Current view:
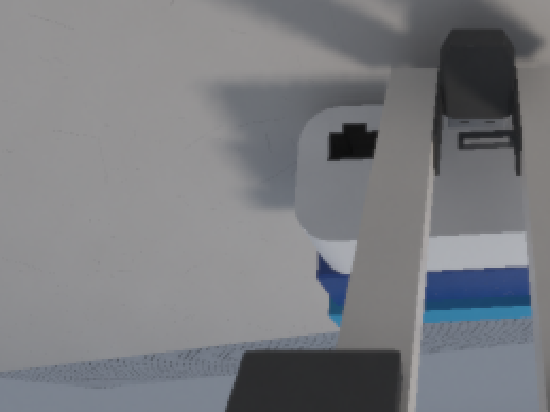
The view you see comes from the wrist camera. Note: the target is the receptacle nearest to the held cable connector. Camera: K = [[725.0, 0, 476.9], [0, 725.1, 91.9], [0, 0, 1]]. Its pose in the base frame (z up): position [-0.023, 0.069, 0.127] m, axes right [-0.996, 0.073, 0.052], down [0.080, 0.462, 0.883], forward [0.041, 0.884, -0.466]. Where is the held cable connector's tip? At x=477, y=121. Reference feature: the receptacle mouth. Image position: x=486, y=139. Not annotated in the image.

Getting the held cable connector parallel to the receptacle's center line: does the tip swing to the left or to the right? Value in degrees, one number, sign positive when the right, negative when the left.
-1

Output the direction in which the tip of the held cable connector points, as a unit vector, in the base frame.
[0.08, 0.98, 0.16]

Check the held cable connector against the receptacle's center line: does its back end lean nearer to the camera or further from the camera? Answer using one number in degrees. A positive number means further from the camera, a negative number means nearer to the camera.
+9

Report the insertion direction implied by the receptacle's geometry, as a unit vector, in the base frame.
[0.08, 1.00, 0.00]

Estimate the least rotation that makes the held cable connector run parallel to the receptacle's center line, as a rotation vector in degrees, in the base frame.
[-9, 1, 0]

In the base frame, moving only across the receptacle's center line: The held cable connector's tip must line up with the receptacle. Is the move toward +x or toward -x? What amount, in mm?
2.3 mm -x

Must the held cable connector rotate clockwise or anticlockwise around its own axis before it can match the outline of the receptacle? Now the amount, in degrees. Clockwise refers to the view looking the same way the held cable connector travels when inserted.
3 degrees anticlockwise

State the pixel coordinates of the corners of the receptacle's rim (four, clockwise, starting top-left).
x=457, y=131, x=514, y=129, x=515, y=147, x=457, y=149

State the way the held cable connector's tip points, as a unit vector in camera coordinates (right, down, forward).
[0.00, 0.60, 0.80]

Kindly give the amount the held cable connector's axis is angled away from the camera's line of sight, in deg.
35

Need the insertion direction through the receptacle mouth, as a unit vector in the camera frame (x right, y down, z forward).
[-0.01, 0.47, 0.88]

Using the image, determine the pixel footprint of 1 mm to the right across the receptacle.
3.9

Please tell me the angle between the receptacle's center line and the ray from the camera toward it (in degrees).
24

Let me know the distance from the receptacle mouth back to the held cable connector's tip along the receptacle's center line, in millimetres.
8.8

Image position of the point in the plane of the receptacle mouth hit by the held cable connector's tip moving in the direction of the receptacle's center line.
x=477, y=136
